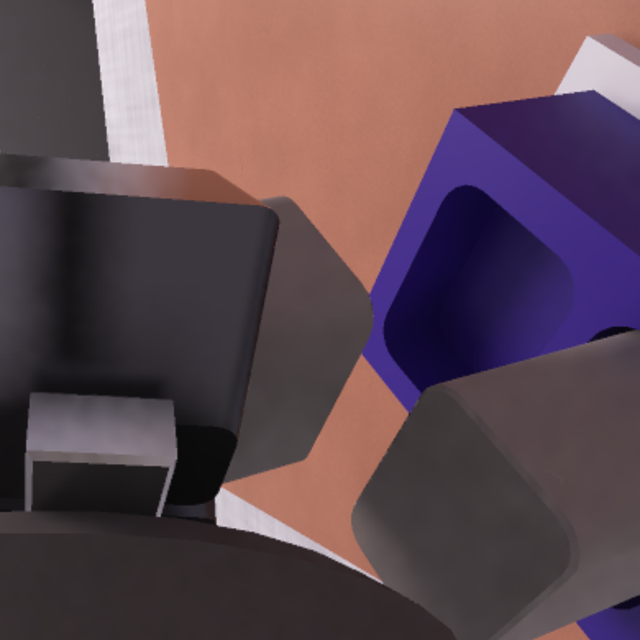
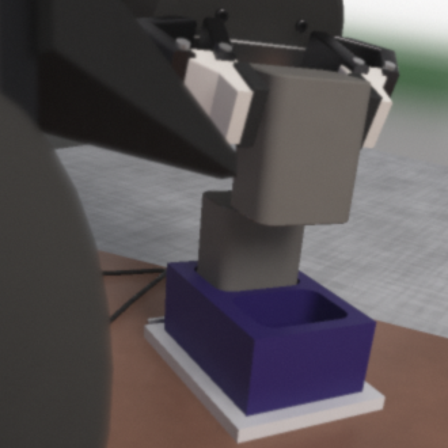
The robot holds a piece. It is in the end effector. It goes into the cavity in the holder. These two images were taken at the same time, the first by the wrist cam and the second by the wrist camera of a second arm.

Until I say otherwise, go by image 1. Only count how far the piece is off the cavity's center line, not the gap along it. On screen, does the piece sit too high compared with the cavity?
Yes
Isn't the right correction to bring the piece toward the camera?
No
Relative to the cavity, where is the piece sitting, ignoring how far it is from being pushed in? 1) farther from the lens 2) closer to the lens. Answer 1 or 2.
2
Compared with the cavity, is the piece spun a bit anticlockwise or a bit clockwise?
clockwise
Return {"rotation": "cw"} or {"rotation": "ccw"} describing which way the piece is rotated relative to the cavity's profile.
{"rotation": "cw"}
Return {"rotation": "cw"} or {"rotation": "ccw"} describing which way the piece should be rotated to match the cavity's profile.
{"rotation": "ccw"}
